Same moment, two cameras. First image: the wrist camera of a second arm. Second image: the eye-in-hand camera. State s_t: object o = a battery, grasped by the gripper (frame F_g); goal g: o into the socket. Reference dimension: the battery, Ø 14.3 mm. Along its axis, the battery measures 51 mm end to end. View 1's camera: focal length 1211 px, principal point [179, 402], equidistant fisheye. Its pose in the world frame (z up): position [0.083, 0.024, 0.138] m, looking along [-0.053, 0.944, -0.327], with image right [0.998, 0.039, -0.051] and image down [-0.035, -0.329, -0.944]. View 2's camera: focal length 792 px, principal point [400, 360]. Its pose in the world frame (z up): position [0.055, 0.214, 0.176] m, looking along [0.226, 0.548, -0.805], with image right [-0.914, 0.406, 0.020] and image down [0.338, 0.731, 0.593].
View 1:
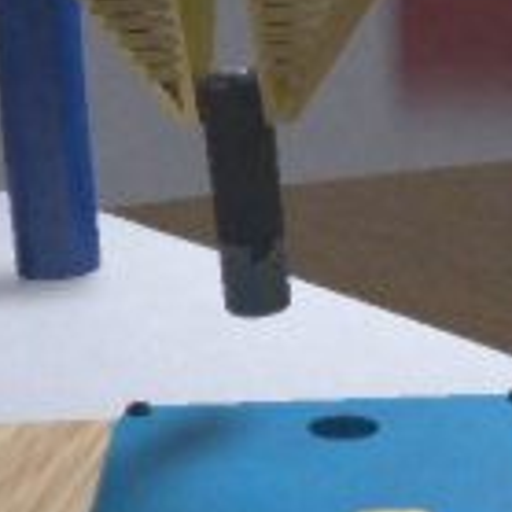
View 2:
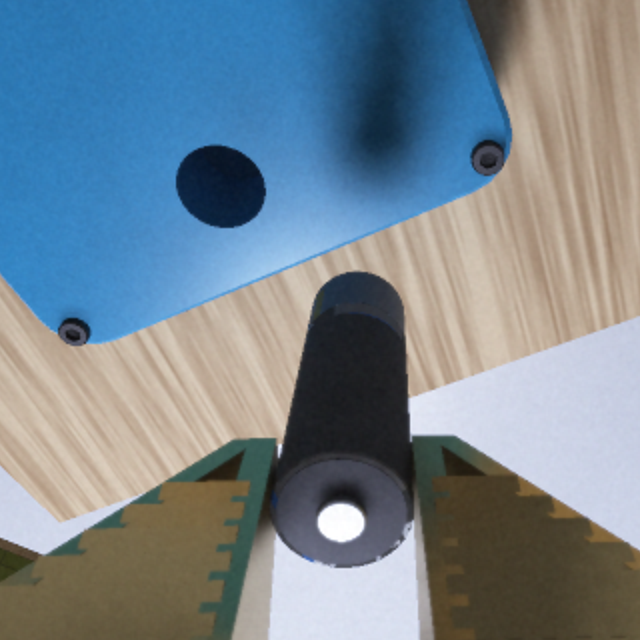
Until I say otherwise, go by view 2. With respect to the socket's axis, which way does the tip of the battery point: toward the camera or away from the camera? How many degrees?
Away, 9°
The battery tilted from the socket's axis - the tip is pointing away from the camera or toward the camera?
Away
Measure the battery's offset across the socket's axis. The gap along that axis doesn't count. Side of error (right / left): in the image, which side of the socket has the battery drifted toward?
Right
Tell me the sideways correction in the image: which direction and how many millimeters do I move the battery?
Left, 25.2 mm
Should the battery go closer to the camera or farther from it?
Closer
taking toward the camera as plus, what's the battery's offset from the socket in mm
-5.6 mm
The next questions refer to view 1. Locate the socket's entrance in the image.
[343, 427]
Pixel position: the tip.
[258, 305]
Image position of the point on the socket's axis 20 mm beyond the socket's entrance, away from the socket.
[342, 332]
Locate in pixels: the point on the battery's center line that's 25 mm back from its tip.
[246, 194]
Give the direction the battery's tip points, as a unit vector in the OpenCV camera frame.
[0.12, 0.88, 0.47]
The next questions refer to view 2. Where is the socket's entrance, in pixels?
[221, 187]
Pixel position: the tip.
[358, 313]
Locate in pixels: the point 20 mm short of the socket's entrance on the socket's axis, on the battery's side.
[198, 245]
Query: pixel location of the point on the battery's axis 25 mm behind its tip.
[351, 391]
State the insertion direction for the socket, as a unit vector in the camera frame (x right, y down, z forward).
[-0.02, -0.59, 0.81]
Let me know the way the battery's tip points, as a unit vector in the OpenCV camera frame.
[-0.02, -0.45, 0.89]
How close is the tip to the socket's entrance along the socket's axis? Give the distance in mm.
20.8 mm
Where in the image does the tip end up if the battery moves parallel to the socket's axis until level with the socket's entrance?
[360, 249]
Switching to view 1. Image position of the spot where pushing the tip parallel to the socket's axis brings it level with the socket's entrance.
[261, 397]
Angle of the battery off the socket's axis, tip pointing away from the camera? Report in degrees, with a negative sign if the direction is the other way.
9
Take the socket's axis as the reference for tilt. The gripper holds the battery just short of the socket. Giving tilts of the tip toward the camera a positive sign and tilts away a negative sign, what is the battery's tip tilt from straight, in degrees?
-9°
